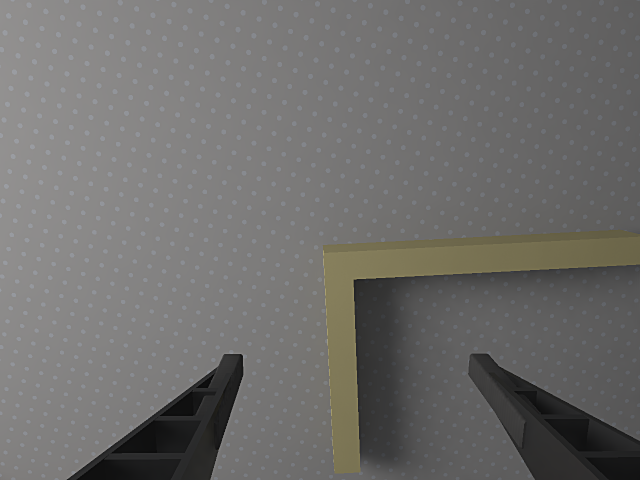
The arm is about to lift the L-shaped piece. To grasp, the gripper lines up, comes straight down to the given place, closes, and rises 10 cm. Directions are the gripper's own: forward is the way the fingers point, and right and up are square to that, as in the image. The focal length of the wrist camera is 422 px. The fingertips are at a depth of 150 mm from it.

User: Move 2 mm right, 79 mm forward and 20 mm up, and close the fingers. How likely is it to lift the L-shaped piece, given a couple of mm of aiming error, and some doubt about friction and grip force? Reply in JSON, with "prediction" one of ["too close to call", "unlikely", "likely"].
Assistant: {"prediction": "unlikely"}

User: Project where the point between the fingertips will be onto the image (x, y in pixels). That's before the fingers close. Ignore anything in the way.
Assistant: [345, 258]

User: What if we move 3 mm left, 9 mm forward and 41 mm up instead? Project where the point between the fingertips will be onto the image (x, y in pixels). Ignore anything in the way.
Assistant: [348, 245]

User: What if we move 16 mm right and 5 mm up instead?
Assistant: [401, 350]

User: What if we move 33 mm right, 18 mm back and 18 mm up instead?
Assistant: [471, 339]

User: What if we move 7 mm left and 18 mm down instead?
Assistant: [336, 411]

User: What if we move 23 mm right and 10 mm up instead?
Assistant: [422, 337]

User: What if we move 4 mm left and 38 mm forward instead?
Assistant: [339, 323]

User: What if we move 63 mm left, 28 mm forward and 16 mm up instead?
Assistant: [198, 296]
